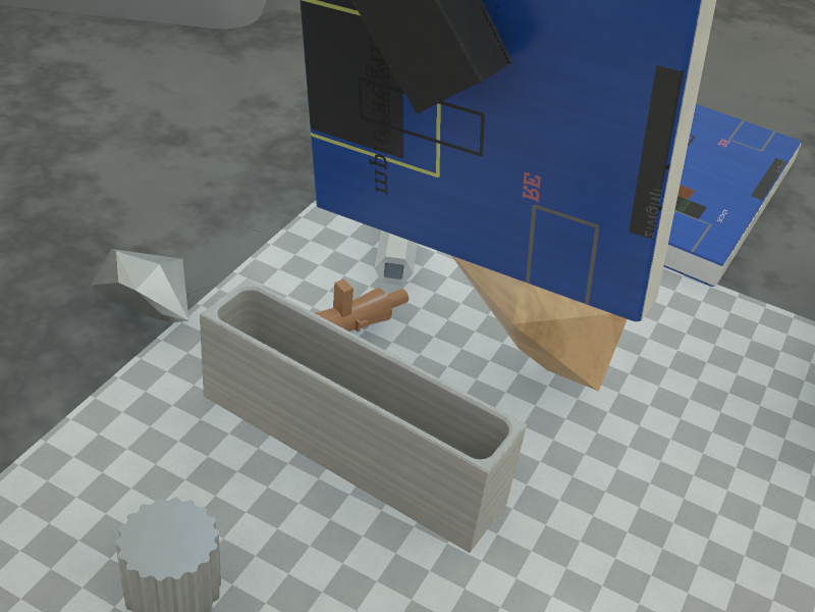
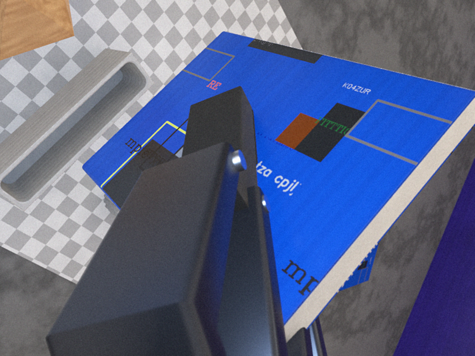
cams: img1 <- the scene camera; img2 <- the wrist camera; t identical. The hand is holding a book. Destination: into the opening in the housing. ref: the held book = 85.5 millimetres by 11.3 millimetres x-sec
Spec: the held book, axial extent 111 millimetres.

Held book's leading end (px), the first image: (476, 248)
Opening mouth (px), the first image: (357, 366)
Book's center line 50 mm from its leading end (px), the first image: (485, 50)
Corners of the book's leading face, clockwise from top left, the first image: (313, 206), (339, 184), (658, 295), (639, 324)
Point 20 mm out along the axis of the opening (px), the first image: (362, 311)
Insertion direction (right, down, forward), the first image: [-0.09, 0.75, 0.65]
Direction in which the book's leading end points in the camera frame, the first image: [0.01, 0.76, 0.65]
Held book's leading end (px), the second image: (162, 104)
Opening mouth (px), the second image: (79, 130)
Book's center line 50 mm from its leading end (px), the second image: (231, 142)
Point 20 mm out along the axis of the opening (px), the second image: (94, 138)
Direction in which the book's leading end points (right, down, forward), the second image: [-0.60, -0.39, 0.70]
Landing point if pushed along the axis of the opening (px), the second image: (112, 88)
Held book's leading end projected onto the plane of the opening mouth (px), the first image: (448, 402)
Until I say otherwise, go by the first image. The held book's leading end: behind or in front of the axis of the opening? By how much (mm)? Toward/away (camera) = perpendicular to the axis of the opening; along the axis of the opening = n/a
In front, 9.3 mm
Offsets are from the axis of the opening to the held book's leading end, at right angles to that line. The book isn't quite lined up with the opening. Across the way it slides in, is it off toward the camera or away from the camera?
toward
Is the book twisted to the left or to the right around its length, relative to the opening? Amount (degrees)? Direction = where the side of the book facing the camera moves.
Right, 1°
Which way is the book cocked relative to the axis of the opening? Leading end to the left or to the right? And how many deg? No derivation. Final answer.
Right, 6°
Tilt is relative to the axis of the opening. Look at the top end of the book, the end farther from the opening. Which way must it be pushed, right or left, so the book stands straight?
Right
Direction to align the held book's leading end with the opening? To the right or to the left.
Left
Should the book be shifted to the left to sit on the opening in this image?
Yes
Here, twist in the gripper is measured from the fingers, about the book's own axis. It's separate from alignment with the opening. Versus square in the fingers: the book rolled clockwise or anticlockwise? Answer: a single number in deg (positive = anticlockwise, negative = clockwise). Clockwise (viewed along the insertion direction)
5
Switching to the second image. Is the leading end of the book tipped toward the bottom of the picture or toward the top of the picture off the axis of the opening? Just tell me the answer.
Up
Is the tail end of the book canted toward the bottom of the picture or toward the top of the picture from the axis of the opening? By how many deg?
Down, 6°
